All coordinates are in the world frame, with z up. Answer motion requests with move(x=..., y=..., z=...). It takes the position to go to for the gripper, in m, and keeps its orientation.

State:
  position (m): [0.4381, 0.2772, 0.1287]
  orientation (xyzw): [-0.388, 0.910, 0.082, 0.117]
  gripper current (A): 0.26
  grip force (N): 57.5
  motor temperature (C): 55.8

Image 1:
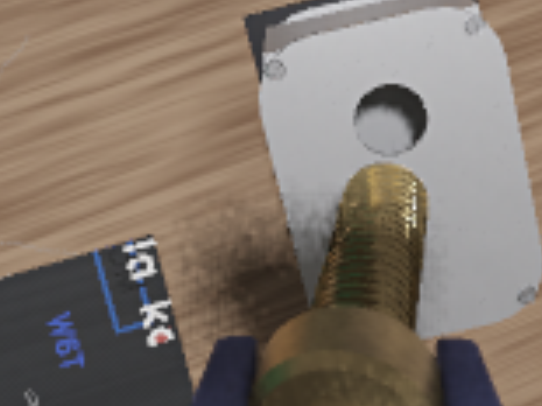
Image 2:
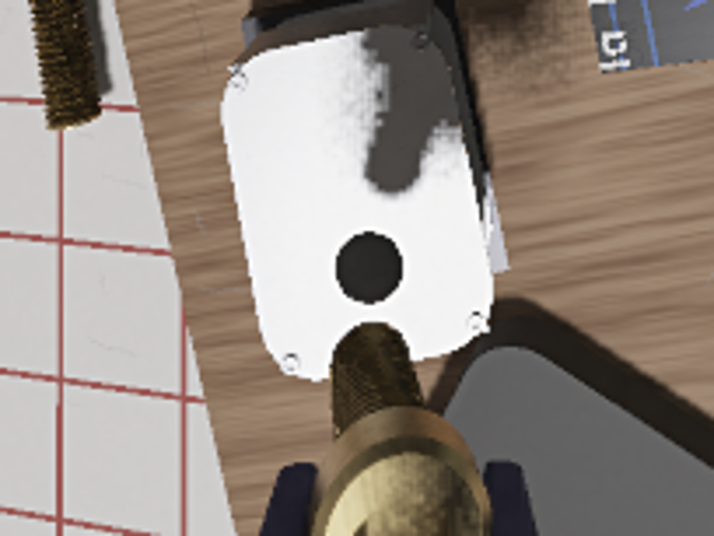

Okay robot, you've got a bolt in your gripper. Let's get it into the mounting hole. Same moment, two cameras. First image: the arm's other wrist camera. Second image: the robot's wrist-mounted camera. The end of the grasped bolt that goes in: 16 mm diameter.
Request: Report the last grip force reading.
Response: 57.5 N
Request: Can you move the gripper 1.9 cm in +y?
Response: move(x=0.4381, y=0.2962, z=0.1287)
